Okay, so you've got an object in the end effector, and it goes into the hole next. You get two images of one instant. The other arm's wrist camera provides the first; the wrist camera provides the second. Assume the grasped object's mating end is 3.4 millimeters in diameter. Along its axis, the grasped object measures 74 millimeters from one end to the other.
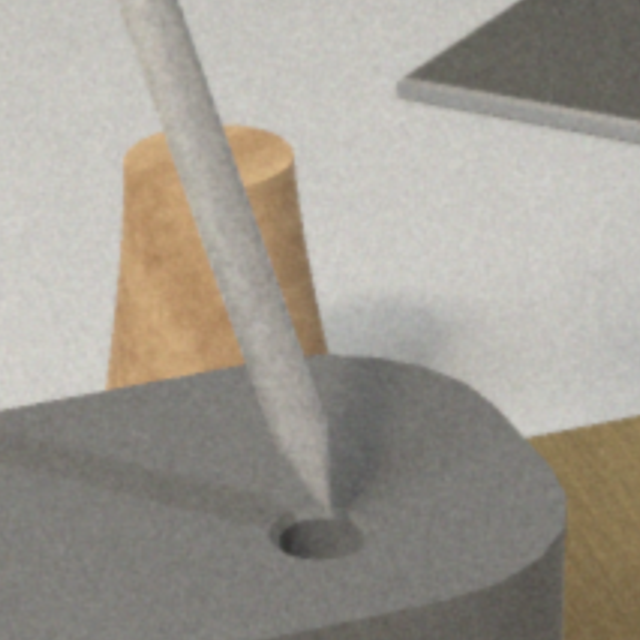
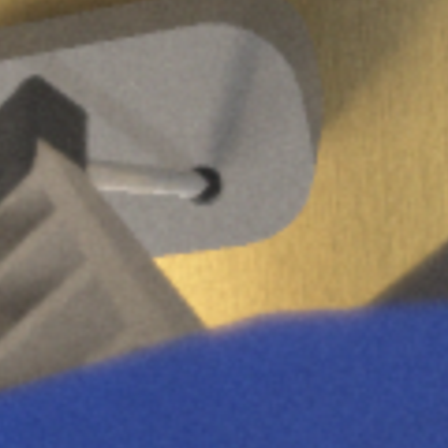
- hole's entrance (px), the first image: (321, 532)
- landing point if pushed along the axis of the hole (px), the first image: (328, 528)
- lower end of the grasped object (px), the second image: (206, 184)
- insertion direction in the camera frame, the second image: [0.21, -0.25, 0.94]
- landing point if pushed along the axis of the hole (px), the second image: (207, 182)
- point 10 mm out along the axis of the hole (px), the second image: (193, 209)

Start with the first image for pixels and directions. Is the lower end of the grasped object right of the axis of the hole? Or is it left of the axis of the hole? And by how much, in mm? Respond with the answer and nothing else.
0 mm
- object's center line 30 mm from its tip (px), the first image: (159, 33)

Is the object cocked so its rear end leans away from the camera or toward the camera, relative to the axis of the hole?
away

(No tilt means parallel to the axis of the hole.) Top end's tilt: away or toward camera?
away
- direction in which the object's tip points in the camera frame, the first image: [0.33, 0.92, 0.19]

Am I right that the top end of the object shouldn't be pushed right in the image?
No

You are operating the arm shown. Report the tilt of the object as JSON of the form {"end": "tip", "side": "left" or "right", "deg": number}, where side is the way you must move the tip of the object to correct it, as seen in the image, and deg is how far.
{"end": "tip", "side": "left", "deg": 17}
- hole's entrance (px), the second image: (203, 184)
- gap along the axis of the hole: 1 mm
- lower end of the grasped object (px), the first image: (328, 511)
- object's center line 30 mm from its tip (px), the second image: (110, 175)
